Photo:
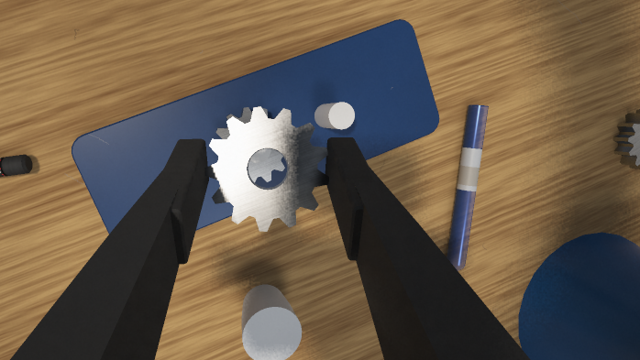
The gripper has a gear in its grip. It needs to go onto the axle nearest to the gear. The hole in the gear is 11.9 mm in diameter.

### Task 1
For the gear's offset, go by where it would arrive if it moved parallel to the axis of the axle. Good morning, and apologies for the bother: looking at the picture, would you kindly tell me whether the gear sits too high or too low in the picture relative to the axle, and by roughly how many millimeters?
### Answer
Too low, by 2.3 mm

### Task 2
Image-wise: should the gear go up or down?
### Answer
Up

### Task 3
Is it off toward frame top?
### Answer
No

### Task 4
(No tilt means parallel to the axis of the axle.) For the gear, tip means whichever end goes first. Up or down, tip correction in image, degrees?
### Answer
Up 7°

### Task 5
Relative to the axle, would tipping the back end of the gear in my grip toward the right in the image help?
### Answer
Yes

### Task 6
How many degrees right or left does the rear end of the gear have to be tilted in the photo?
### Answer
8° right.

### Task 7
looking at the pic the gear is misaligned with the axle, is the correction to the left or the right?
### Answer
to the right

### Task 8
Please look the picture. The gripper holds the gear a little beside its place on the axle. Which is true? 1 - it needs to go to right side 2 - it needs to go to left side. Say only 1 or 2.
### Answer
1

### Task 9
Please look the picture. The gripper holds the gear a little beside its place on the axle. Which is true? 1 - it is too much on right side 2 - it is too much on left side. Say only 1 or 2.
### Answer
2
